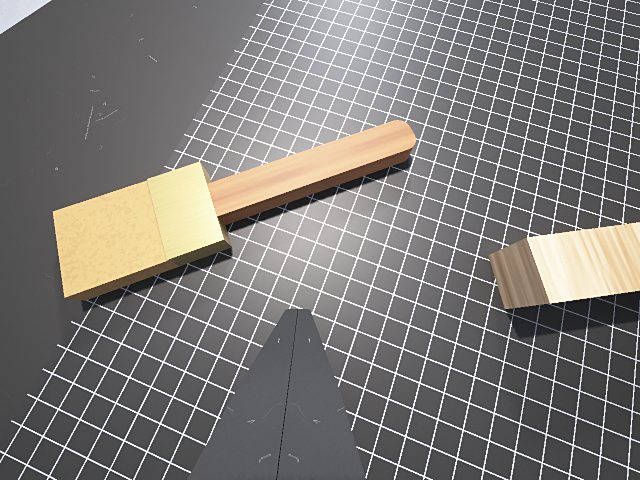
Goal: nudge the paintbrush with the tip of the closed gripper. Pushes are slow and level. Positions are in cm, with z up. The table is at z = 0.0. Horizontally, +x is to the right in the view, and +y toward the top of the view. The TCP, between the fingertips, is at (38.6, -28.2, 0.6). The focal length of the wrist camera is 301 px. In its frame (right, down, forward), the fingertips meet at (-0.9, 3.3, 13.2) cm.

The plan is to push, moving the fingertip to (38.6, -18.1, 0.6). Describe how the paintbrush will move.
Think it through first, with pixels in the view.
The push goes from (298, 314) to (301, 121).
In the view, it goes mostly up.
The center of mass is at (217, 204).
The push's line passes right of the center of mass.
Pushing up, right of the center of mass, turns it counterclockwise.
Answer: It slides, and turns counterclockwise by about 25° (seen from above).

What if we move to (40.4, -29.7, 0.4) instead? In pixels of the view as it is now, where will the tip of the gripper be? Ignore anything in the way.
(339, 350)

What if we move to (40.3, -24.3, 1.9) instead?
(337, 221)

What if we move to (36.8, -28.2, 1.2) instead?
(255, 314)
